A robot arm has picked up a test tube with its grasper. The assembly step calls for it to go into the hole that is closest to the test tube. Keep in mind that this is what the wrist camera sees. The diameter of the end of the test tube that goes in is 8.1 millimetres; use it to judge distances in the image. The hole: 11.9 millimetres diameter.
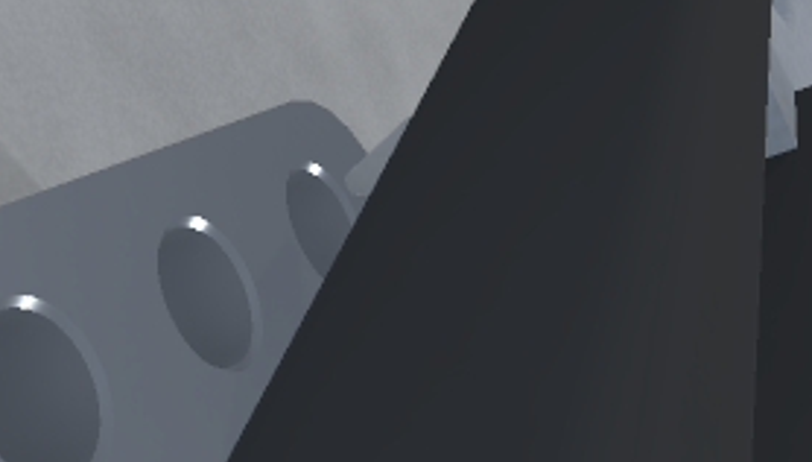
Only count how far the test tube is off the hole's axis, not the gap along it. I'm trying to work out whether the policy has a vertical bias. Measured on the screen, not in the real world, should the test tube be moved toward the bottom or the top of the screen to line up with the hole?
Bottom
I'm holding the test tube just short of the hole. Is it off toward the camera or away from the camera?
It's off toward the camera.
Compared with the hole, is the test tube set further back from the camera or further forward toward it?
Further forward
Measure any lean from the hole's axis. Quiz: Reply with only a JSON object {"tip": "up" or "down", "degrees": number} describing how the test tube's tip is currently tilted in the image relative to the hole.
{"tip": "up", "degrees": 4.1}
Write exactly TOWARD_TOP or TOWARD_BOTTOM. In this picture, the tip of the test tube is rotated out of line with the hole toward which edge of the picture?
TOWARD_TOP
